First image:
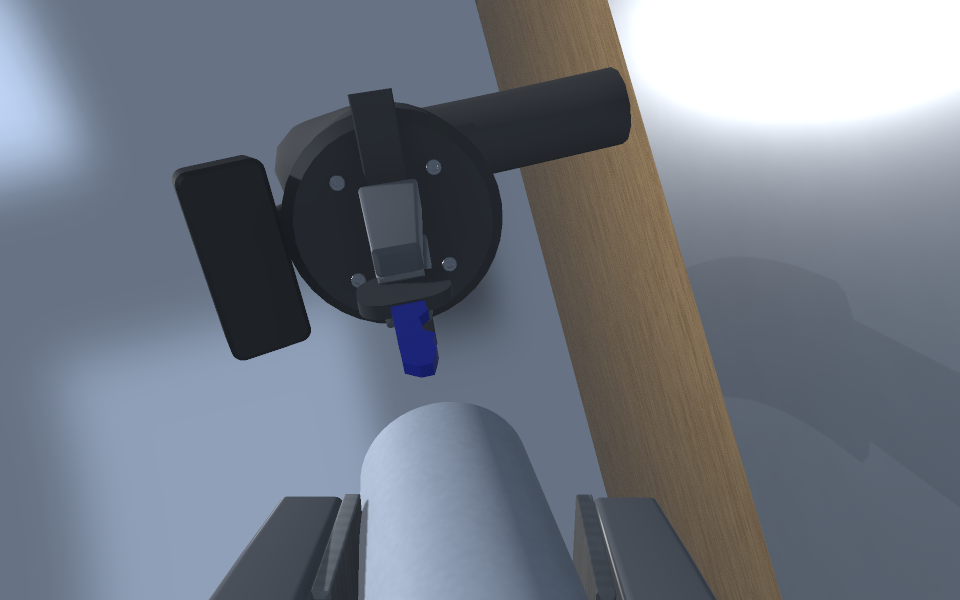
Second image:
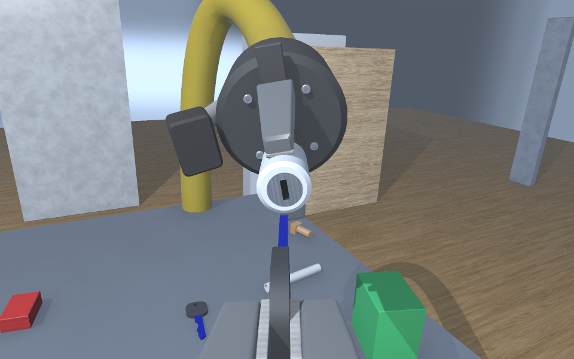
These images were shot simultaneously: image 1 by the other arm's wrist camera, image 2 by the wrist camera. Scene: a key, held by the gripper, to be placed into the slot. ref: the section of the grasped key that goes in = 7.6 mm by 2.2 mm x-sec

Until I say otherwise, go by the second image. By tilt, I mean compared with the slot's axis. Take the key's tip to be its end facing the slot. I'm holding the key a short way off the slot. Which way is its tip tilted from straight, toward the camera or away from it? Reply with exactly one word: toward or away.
away
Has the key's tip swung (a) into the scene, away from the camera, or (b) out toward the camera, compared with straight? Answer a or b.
a
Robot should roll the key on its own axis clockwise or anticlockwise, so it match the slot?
anticlockwise
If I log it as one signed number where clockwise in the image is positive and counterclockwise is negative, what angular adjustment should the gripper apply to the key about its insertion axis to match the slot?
-8°
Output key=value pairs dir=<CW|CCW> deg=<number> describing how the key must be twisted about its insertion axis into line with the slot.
dir=CCW deg=8
